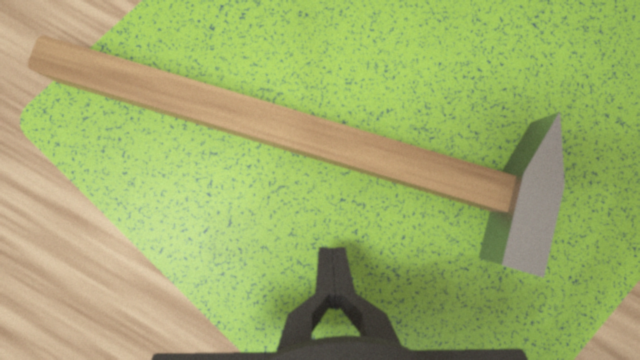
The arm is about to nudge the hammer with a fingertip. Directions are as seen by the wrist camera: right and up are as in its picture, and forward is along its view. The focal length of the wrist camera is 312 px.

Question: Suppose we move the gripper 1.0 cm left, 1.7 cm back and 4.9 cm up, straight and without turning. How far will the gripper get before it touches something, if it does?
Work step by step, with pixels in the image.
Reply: Path of the gripper's tip: (331, 254) to (309, 148)
Height above the table: 1.2 cm to 3.2 cm
Nothing is in the way.
Answer: All the way
